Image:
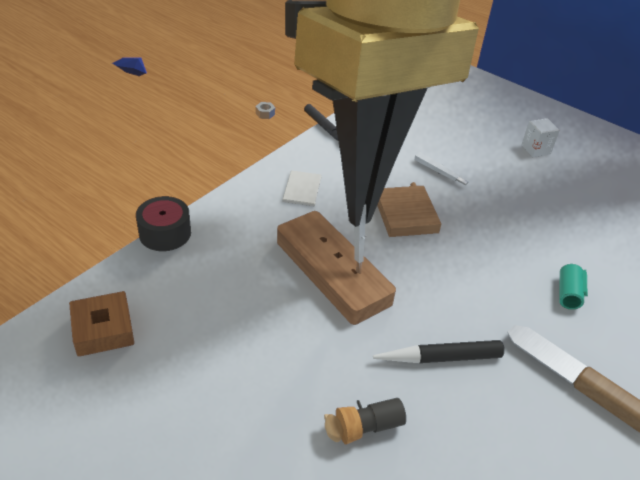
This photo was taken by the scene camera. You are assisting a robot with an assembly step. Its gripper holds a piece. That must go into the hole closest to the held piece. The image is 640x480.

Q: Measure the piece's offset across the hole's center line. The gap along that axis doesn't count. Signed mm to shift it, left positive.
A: 3.3 mm
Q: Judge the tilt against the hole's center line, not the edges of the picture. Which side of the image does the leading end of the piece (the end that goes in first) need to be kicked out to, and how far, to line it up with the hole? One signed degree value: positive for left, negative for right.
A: 6.4°
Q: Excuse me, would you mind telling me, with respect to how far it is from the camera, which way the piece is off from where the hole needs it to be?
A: Too near the camera
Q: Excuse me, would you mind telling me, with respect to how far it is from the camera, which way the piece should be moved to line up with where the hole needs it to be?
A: Farther from the camera
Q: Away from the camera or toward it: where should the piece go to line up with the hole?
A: Away from it
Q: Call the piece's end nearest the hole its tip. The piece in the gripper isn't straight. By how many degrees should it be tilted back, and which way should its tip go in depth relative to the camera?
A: 14.6°, tip away from the camera
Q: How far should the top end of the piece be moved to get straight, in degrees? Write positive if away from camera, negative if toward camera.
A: -14.6°
